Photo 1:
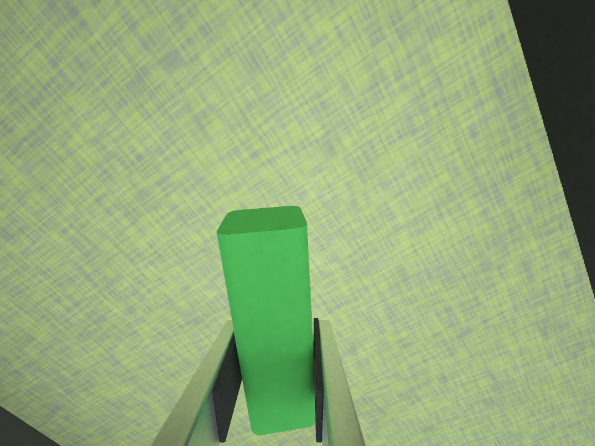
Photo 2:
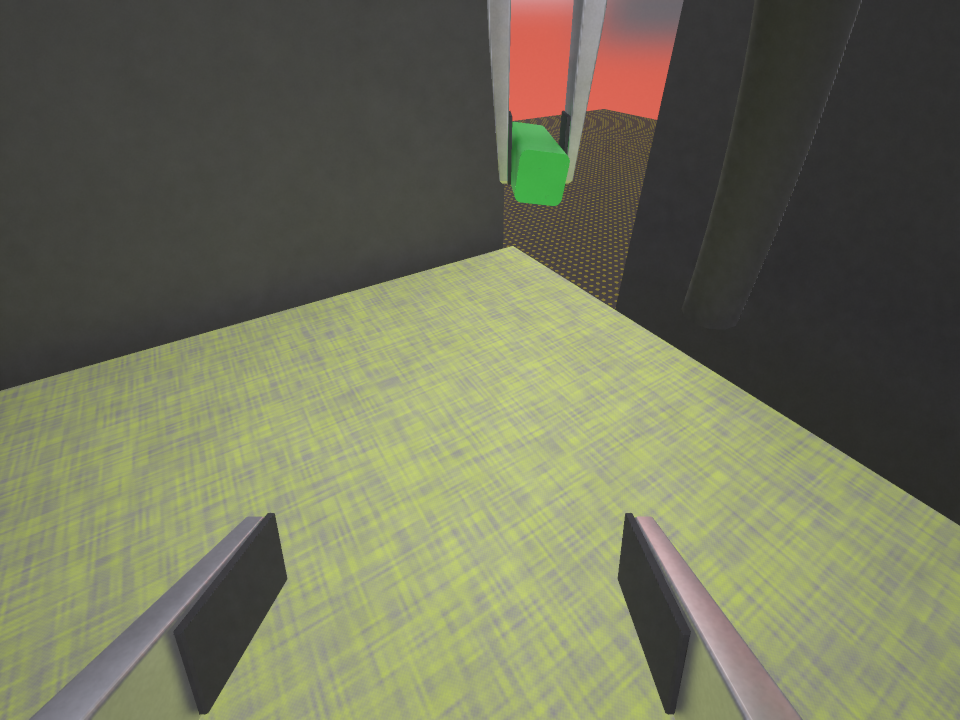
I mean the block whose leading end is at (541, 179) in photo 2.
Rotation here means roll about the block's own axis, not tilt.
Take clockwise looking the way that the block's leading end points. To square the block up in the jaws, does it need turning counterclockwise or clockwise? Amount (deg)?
clockwise, 7°
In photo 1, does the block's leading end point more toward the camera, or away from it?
away
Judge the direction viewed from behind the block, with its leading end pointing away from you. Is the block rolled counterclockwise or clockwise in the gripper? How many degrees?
counterclockwise, 7°
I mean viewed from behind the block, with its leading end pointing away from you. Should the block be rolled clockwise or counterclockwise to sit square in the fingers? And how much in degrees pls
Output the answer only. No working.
clockwise, 7°
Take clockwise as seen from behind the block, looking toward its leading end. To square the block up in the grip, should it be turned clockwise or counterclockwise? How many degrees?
clockwise, 7°
